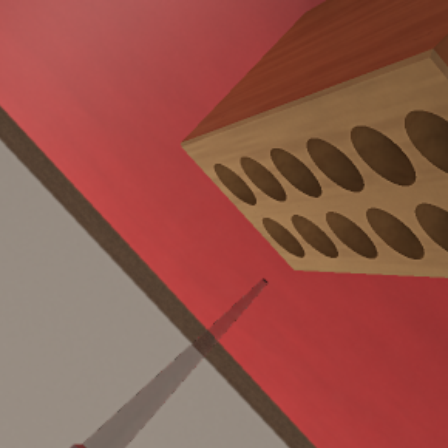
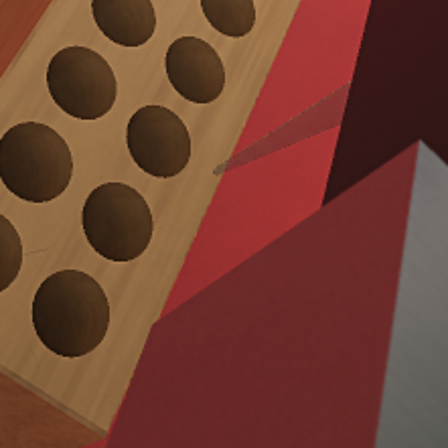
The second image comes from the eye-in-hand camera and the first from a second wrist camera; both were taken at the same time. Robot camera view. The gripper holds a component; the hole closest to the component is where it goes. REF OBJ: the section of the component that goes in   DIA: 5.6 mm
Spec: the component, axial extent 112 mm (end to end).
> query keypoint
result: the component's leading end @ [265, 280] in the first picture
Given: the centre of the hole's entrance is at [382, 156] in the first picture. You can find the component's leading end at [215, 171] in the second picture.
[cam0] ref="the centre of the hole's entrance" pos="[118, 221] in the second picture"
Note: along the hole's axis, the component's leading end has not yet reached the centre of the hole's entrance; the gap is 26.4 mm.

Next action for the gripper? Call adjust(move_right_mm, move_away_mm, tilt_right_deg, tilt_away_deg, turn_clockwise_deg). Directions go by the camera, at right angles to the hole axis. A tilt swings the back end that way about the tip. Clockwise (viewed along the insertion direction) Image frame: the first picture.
adjust(-0.5, 0.6, 0, 0, 0)
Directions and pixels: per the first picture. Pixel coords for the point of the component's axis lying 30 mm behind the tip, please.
[131, 418]
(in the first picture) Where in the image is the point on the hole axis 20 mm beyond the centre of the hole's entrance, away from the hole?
[291, 250]
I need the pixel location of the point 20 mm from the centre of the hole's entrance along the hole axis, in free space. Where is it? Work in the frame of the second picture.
[193, 182]
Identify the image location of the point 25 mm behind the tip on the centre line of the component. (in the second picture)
[326, 113]
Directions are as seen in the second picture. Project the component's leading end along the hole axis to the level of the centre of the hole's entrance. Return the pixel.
[114, 224]
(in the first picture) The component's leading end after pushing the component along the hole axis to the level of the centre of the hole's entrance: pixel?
[386, 157]
